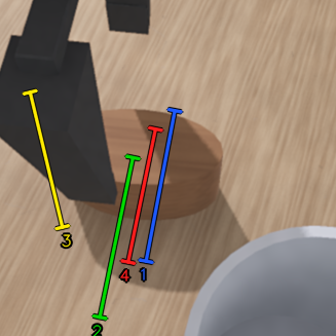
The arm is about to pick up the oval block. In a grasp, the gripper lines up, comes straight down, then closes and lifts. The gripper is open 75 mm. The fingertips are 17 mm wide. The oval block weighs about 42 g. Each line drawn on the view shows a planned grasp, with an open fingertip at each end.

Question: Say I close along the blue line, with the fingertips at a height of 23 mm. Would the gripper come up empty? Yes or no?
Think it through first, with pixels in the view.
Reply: Open fingertips: (146, 261) and (174, 110)
Way in: clear.
The fingers overlap it by 10 mm from their tips.
Width at the pads: 36 mm
Once gripped, the pads press on it head-on.
Weight: about 42 g
Center of mass: (140, 166), 11 mm horizontally from the middle of where it's gripped
The pads can hold that.
Answer: No
